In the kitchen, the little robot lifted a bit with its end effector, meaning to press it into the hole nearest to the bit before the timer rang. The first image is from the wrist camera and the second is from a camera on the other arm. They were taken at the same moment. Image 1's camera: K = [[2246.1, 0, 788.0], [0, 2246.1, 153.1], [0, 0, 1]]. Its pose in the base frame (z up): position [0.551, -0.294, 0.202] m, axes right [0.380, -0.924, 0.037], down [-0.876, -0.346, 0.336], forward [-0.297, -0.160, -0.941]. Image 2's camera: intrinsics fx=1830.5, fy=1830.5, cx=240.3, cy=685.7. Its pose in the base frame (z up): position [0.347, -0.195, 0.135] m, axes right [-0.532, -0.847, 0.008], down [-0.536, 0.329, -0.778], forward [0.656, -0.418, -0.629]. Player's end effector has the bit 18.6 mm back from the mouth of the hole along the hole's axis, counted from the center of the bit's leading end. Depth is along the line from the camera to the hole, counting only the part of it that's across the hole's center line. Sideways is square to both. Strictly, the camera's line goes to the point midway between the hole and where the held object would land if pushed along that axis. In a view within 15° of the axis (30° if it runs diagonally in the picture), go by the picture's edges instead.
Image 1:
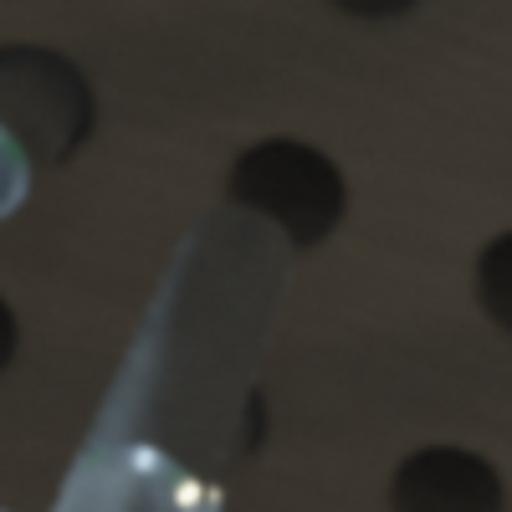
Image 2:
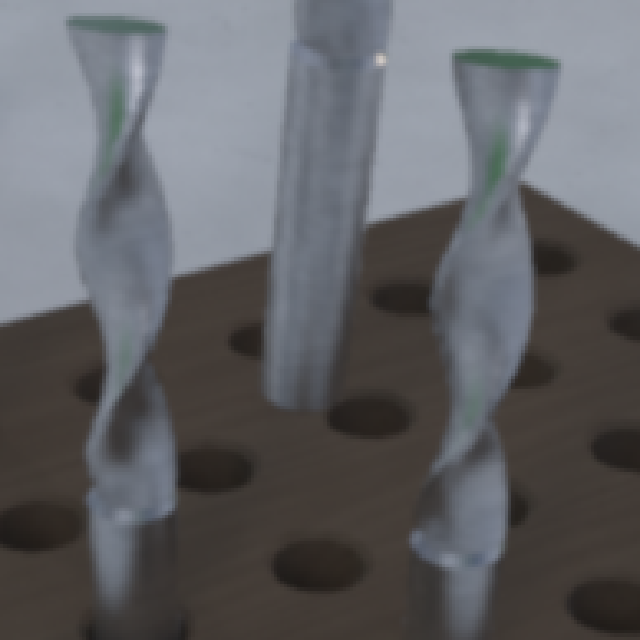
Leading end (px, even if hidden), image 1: [239, 250]
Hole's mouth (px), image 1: [283, 198]
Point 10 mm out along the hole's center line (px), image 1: [261, 243]
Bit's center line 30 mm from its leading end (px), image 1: [149, 463]
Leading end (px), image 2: [301, 394]
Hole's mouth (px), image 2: [318, 560]
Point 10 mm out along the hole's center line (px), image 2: [321, 478]
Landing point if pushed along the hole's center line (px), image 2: [296, 550]
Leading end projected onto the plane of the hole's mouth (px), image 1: [282, 166]
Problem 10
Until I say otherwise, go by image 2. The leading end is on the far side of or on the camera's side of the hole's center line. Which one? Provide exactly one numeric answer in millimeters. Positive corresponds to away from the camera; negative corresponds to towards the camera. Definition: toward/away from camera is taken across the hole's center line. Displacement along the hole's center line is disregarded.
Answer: 1.7
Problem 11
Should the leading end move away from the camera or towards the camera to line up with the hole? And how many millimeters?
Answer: Towards, 1.7 mm
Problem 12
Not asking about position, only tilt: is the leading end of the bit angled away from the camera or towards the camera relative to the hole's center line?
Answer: Away
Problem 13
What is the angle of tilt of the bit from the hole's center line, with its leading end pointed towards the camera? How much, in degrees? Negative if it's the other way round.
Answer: -3
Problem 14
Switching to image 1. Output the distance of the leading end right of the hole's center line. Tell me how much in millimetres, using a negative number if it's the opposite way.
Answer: -1.3
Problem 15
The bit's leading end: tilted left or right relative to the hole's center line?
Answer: Left
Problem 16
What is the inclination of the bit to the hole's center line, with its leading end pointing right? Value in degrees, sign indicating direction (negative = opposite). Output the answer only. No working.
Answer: -2
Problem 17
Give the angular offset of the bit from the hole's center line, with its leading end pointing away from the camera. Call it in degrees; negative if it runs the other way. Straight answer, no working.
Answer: -4
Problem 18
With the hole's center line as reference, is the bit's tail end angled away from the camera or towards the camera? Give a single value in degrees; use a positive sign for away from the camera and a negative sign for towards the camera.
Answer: 4
